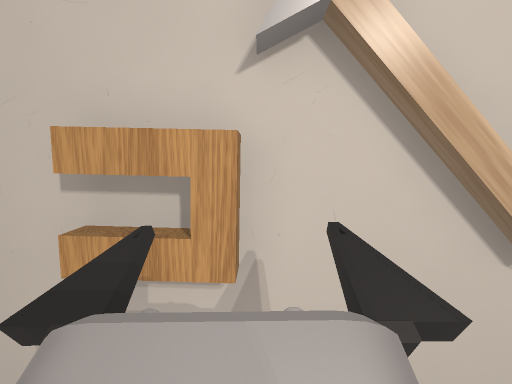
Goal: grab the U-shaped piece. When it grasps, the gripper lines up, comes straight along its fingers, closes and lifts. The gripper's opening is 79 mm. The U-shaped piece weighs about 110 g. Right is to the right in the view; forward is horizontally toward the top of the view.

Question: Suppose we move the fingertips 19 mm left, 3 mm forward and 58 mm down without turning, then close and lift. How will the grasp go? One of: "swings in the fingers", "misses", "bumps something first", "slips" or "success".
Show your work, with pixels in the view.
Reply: Open fingertips: [162, 202] and [277, 199]
Their height above the table: 8 mm
Way in: clear.
The fingers overlap it by 22 mm from their tips.
Width at the pads: 28 mm
Once gripped, the pads press on it head-on.
Weight: about 110 g
Center of mass: [163, 204]
The pads can hold that.
Answer: success

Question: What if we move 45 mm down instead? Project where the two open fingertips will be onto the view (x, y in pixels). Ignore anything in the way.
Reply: [183, 210] and [307, 208]
